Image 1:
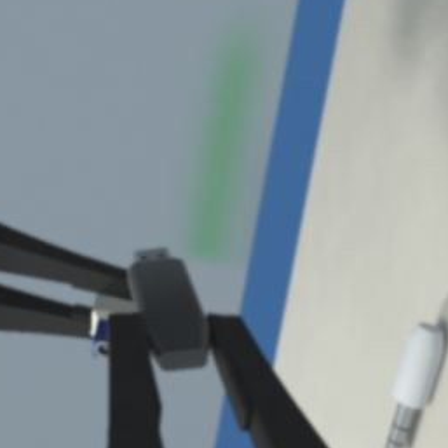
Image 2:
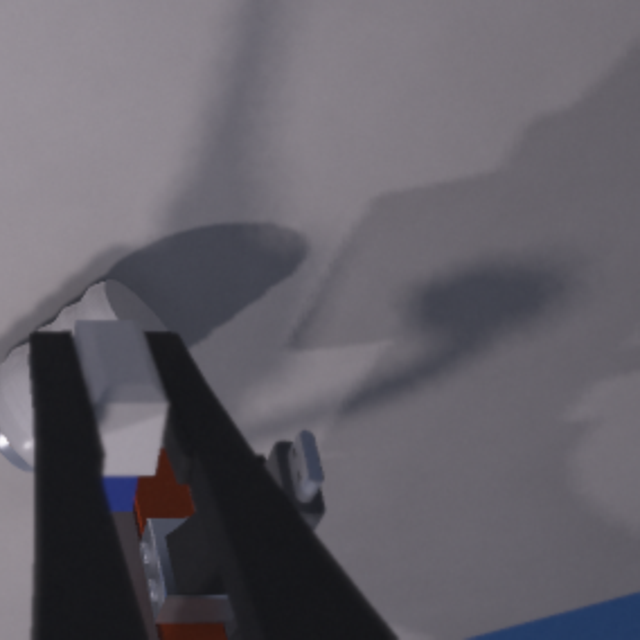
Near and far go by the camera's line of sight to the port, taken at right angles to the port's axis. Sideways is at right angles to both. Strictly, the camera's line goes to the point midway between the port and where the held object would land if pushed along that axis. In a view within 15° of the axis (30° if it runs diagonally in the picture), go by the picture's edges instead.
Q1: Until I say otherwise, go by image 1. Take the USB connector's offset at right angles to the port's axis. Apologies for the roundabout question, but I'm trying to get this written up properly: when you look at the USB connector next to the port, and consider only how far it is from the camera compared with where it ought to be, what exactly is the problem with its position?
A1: It's too close to the camera
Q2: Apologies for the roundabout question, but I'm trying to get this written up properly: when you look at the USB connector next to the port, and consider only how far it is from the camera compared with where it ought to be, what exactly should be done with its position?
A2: Move it farther from the camera
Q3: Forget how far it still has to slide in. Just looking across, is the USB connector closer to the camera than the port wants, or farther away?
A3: closer
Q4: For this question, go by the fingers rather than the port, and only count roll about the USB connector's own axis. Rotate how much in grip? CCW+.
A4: -9°
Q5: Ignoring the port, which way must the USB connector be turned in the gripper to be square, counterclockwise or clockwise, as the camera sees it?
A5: It must be turned clockwise in the gripper.
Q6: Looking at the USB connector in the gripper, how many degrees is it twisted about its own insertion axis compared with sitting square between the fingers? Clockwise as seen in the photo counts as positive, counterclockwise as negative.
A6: -9°
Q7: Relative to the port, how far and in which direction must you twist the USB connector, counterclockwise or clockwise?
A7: Twist it 9° clockwise.
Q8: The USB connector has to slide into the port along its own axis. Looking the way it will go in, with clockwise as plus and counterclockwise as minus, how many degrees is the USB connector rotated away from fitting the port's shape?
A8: -9°
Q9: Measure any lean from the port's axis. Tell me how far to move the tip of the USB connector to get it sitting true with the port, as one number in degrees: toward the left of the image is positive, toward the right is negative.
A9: -13°
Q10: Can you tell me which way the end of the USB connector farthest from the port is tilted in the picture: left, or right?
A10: Right
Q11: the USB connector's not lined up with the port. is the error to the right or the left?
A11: to the right
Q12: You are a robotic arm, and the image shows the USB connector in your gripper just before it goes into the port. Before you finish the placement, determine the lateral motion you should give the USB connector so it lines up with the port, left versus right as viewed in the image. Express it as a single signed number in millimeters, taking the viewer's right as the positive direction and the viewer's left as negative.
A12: -4.6 mm
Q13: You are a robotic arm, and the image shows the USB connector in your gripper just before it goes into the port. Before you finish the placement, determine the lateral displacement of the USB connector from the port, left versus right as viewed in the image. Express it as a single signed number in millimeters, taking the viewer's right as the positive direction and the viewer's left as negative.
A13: +4.6 mm
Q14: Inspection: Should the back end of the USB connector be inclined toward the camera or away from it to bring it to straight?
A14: The back end should be inclined 3° away from the camera.
